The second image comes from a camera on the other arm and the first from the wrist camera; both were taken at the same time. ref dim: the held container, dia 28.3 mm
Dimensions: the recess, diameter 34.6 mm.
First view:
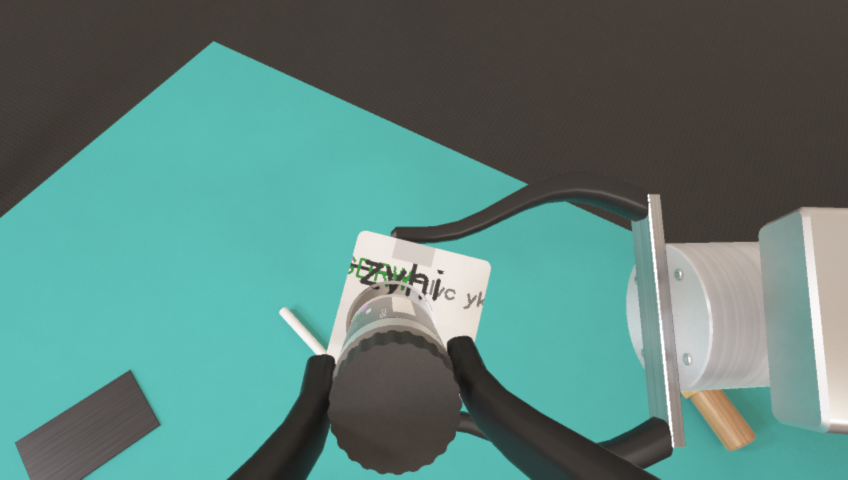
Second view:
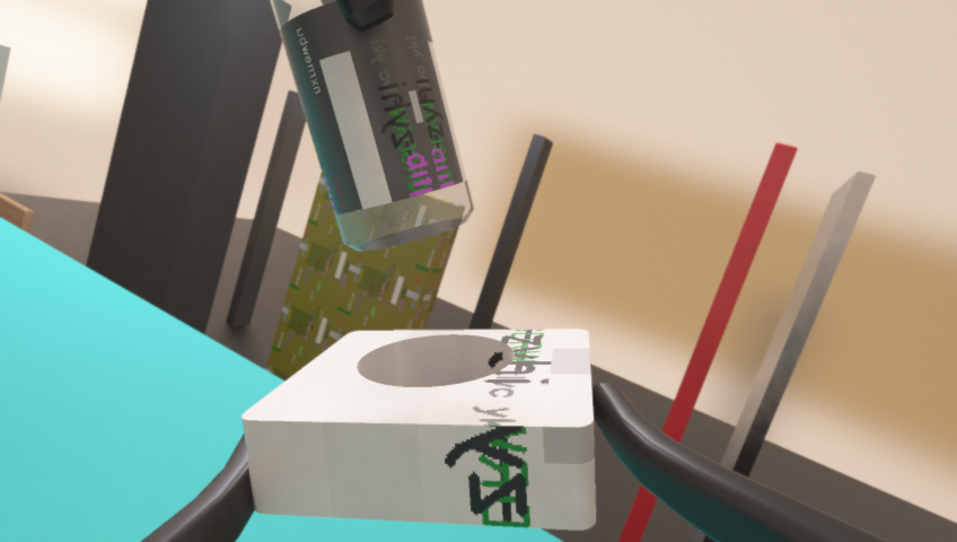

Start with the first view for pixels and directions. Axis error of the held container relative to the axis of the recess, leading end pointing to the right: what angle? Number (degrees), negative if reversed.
-0.8
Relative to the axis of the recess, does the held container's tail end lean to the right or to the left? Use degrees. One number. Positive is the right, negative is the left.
+0.8
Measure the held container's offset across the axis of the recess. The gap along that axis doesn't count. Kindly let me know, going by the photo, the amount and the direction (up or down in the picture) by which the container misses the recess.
Down, 3.1 mm
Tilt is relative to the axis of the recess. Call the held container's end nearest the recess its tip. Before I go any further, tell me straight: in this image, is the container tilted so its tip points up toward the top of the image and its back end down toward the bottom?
Yes
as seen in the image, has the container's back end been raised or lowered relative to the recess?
it's been lowered.
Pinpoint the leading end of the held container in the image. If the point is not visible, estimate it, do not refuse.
(391, 336)
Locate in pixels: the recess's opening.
(391, 325)
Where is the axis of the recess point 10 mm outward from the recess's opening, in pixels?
(391, 325)
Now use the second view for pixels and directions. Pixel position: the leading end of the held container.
(412, 234)
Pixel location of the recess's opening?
(436, 357)
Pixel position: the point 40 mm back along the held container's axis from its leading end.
(358, 39)
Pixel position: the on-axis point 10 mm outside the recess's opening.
(432, 313)
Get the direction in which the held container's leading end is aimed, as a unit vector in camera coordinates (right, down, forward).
[0.24, 0.95, 0.20]
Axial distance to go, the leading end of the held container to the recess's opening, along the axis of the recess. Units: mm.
27.7 mm
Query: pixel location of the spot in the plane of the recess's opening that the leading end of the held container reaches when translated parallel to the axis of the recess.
(422, 359)
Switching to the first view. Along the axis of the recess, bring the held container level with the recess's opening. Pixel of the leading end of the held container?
(391, 333)
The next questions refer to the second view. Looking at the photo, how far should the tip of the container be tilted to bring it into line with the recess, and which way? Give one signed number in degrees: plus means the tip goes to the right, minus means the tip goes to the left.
-10.8°
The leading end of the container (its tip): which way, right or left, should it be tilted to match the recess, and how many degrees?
Left, 10.8°
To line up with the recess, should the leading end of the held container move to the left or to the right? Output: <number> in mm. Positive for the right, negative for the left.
+3.1
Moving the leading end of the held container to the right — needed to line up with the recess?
yes
